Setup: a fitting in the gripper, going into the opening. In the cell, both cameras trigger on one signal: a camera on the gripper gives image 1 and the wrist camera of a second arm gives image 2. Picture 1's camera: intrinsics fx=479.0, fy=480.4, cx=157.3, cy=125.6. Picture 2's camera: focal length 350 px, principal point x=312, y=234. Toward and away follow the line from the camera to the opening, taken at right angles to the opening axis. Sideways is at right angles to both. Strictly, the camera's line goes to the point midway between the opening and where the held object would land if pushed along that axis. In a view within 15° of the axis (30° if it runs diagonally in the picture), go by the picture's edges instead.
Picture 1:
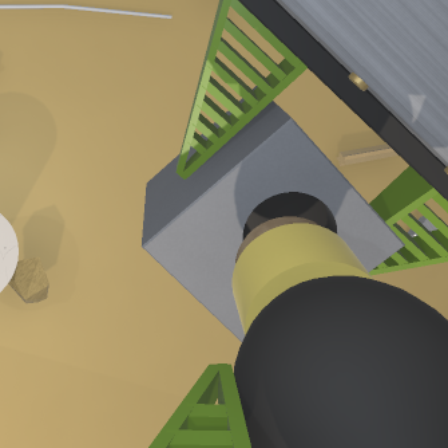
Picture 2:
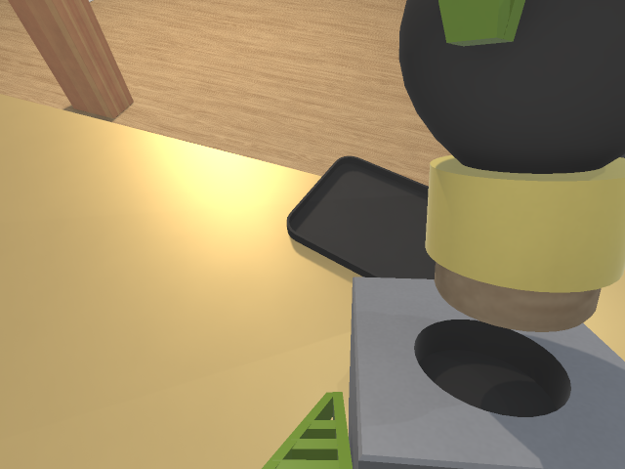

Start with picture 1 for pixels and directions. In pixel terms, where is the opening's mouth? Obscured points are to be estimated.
x=289, y=235

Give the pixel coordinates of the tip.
x=284, y=259

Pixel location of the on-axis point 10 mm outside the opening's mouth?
x=300, y=256

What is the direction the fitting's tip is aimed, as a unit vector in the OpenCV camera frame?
[-0.02, -0.29, 0.96]

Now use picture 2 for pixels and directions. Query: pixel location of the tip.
x=507, y=292

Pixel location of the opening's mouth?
x=486, y=359

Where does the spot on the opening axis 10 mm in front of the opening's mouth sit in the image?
x=496, y=309

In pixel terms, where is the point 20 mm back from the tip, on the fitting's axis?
x=524, y=175

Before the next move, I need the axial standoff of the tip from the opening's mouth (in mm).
11.4

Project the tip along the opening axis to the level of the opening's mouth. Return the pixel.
x=495, y=348

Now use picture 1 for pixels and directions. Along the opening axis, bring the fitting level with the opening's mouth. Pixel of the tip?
x=273, y=236

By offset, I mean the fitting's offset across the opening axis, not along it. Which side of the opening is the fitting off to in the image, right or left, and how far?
Left, 3.8 mm

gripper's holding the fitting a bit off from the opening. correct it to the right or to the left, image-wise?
to the right

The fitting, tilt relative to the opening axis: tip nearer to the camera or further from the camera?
Nearer

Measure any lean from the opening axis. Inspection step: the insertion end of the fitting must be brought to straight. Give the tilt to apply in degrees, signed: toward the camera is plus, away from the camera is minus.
-3°

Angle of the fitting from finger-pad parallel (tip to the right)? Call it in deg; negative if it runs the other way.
-2
